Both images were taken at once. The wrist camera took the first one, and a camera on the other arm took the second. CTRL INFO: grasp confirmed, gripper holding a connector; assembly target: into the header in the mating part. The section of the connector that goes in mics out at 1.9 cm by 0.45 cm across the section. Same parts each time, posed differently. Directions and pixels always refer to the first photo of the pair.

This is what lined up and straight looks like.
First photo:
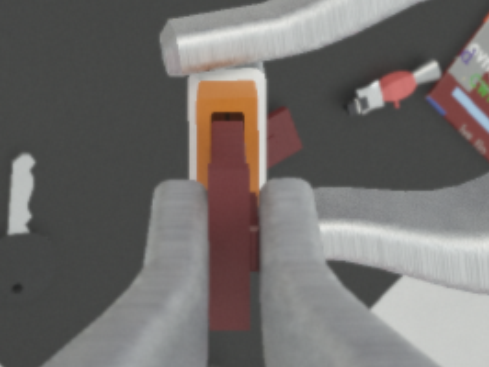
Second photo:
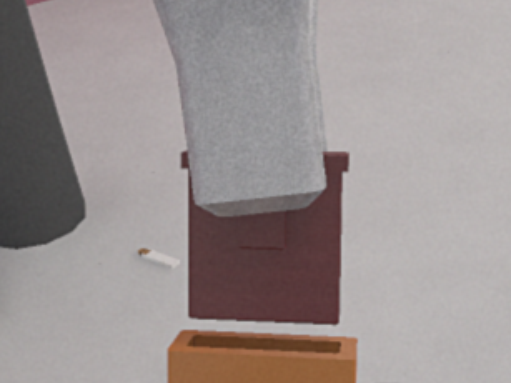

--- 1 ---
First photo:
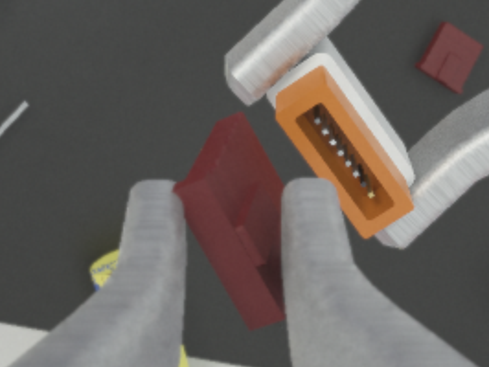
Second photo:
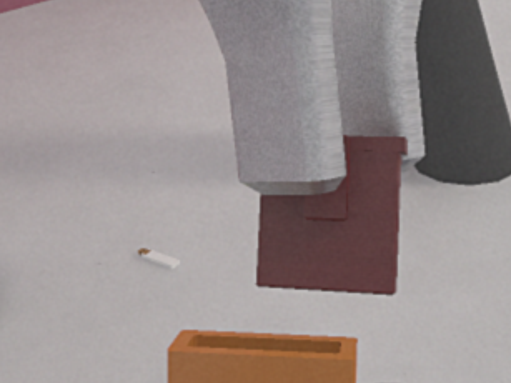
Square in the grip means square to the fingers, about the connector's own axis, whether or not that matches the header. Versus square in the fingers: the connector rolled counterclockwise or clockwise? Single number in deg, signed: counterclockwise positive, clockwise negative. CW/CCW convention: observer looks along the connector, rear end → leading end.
29

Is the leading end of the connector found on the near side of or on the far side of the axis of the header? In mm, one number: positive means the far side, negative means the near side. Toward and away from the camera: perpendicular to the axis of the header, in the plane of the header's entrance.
-1
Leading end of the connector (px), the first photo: (260, 172)

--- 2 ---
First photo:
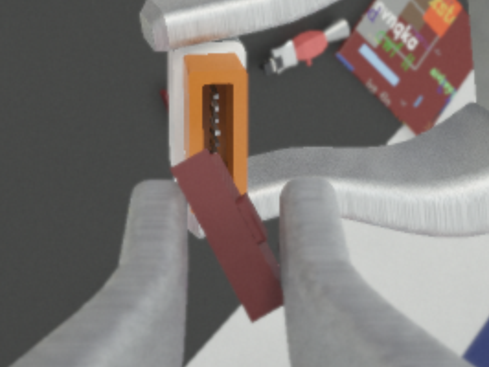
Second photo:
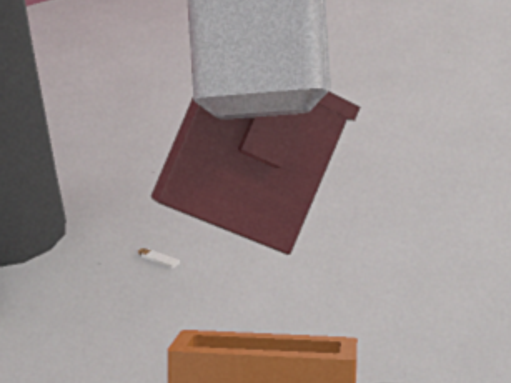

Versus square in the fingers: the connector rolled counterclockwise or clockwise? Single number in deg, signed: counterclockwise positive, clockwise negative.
28

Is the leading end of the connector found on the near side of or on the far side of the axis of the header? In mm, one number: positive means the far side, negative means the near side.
5
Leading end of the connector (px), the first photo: (235, 218)

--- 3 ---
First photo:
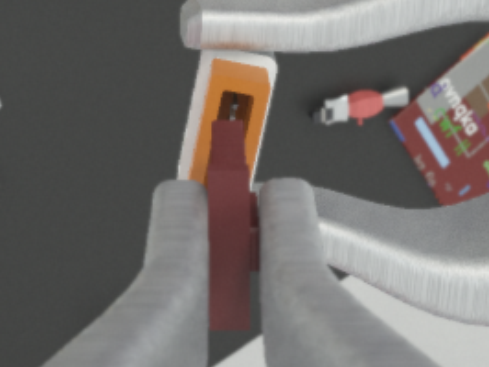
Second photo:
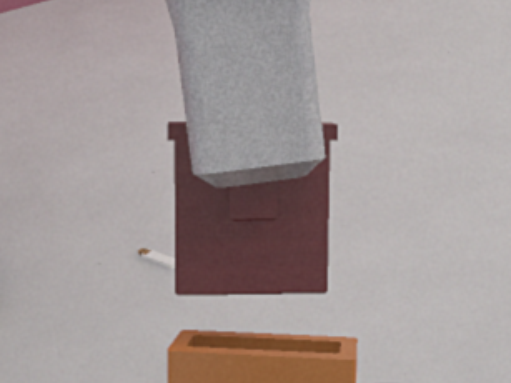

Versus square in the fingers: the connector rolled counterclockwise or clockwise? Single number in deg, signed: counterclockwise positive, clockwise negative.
0

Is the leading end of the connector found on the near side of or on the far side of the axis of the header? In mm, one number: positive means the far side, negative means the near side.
2
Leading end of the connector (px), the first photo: (228, 183)

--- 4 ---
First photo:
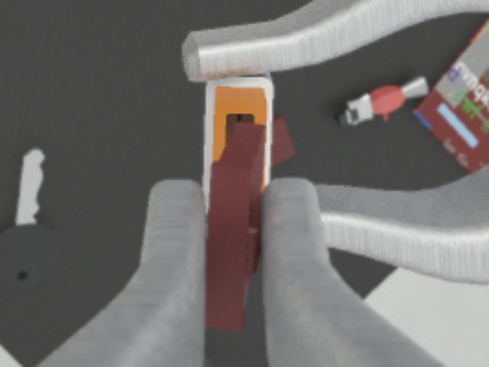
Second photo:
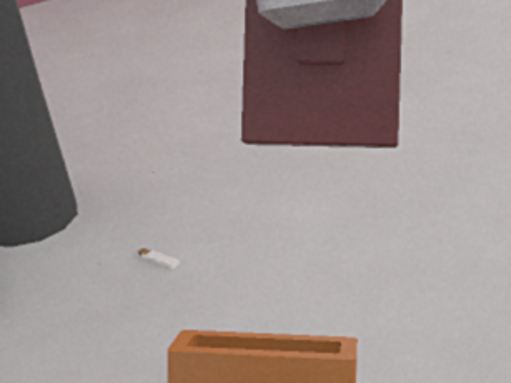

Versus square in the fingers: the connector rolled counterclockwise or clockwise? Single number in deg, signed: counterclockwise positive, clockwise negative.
-4

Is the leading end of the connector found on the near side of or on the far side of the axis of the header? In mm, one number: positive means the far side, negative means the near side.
-7
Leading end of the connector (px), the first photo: (246, 186)

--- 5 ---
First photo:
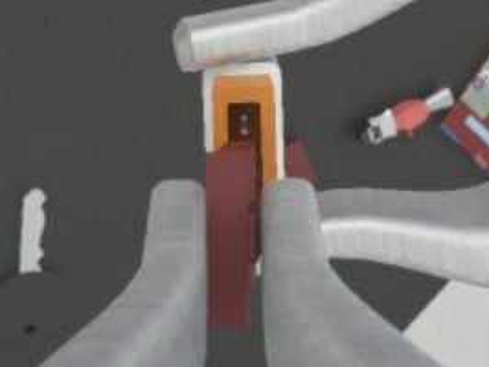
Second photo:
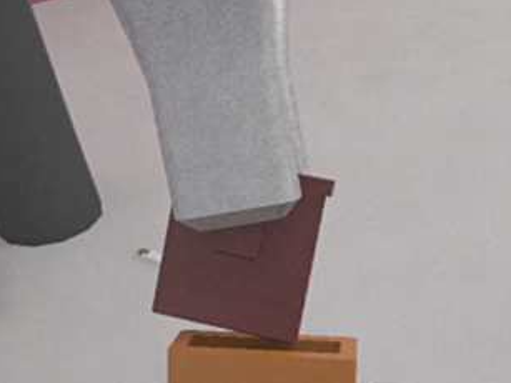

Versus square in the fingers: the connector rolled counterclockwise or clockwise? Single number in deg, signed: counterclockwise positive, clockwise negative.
0

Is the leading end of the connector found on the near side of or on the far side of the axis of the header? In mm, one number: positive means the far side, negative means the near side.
5
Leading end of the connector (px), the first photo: (240, 208)
